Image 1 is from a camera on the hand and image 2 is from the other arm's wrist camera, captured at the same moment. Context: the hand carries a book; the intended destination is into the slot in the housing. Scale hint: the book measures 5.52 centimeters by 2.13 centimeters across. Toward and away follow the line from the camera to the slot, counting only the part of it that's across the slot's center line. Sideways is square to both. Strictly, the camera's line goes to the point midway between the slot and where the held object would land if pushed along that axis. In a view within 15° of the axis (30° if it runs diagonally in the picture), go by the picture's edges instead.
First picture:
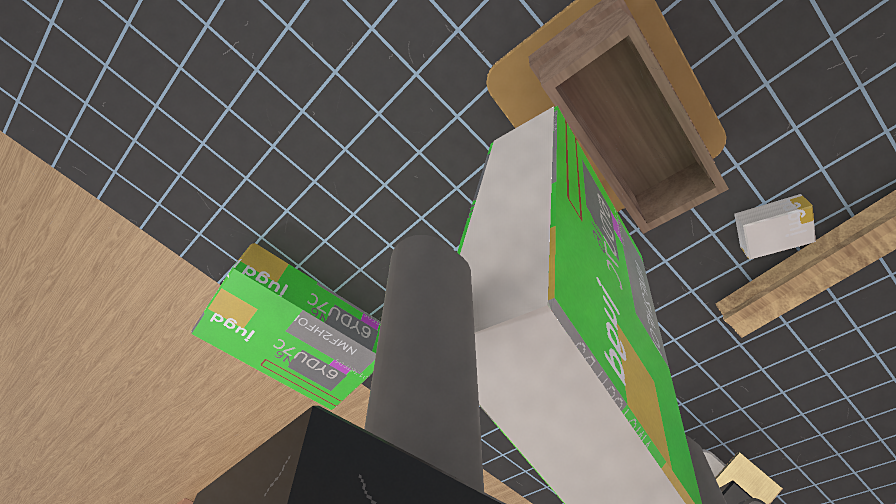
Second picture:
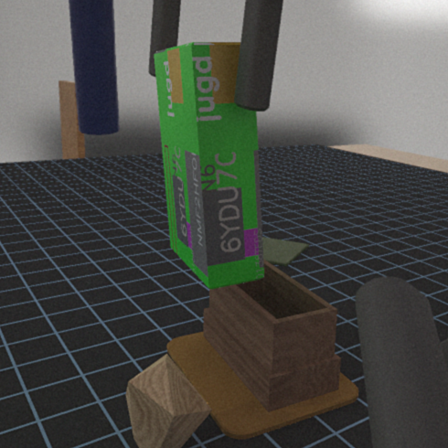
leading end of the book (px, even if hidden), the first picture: [568, 200]
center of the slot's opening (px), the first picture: [638, 139]
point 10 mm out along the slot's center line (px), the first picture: [646, 152]
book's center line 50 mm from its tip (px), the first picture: [572, 306]
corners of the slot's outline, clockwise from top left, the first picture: [554, 87], [628, 35], [716, 187], [647, 223]
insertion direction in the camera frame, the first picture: [0.11, -0.56, 0.82]
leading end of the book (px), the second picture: [213, 263]
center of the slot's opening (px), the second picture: [268, 286]
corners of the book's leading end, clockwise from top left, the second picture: [173, 249], [215, 242], [261, 279], [211, 290]
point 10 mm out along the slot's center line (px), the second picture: [269, 265]
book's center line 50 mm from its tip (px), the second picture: [205, 140]
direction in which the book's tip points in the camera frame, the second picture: [0.03, 0.97, 0.22]
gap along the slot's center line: 14.2 mm
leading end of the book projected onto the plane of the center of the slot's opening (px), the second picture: [213, 295]
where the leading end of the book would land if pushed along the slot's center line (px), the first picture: [564, 179]
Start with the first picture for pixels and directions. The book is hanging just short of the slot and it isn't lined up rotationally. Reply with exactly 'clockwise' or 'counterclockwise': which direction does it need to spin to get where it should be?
counterclockwise
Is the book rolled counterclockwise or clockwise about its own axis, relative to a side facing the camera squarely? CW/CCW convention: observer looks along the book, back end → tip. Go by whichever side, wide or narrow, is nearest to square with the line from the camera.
counterclockwise
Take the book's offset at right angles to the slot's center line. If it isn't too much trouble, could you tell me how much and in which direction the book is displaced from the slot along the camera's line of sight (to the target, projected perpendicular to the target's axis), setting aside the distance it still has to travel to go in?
3.6 mm away from the camera
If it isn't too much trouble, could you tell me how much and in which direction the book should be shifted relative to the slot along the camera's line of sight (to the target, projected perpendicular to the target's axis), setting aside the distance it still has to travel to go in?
3.6 mm toward the camera
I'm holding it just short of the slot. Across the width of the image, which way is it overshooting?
To the left.
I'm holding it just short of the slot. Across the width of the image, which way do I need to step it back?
To the right.
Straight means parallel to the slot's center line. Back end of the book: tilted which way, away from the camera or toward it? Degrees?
Toward the camera, 2°
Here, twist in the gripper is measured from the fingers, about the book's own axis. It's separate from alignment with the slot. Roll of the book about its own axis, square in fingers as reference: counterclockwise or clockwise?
clockwise
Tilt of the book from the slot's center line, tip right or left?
right
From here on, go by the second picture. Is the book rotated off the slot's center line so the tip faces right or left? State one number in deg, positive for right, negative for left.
4
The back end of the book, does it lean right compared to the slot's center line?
no
